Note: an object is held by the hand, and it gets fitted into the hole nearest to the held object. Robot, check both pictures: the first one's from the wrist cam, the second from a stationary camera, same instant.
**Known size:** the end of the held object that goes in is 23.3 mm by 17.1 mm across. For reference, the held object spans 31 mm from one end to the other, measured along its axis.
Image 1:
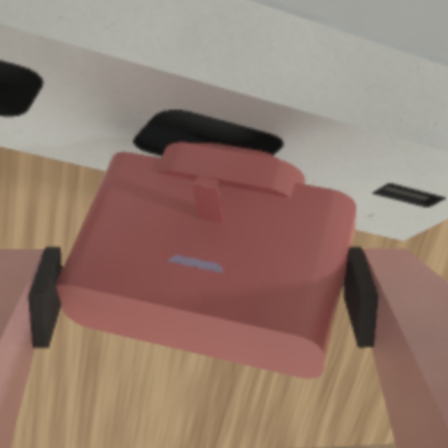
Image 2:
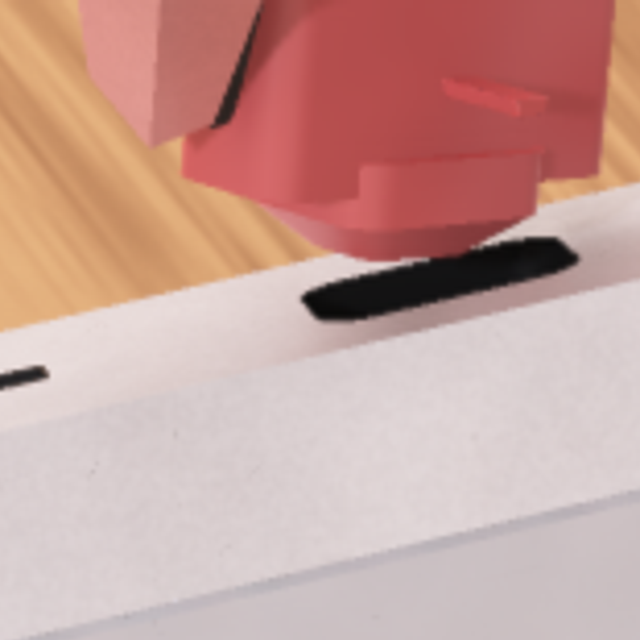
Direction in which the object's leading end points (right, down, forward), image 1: [0.28, -0.78, 0.56]
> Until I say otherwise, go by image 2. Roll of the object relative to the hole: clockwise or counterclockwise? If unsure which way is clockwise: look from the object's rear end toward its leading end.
Counterclockwise
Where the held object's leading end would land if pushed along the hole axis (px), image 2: (398, 299)
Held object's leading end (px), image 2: (387, 247)
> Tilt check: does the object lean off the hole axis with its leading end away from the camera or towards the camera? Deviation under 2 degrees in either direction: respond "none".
none
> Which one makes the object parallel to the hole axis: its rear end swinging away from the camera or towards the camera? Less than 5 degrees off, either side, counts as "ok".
ok
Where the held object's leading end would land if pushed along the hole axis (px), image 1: (242, 139)
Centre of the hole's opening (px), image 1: (208, 143)
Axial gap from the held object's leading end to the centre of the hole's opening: 0.5 cm
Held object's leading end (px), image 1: (241, 164)
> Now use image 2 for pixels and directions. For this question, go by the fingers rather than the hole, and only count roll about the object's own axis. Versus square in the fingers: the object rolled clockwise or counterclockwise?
Counterclockwise
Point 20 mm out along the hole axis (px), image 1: (202, 254)
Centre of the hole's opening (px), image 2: (439, 278)
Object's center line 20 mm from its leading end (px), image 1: (207, 267)
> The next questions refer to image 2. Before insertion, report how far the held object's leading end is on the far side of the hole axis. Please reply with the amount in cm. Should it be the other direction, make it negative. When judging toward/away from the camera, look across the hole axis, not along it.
-0.5
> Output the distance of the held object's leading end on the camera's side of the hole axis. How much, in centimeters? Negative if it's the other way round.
+0.5
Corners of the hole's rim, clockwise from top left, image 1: (163, 103), (294, 139), (246, 177), (124, 147)
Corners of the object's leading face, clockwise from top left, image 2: (300, 241), (404, 231), (475, 253), (370, 263)
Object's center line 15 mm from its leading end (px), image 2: (402, 72)
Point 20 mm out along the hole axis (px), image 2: (392, 51)
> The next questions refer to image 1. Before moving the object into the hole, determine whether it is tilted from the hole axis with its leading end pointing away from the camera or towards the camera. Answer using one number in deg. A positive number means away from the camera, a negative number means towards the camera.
+9
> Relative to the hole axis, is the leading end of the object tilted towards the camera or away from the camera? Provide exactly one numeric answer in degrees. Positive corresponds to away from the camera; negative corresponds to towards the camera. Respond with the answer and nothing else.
+9
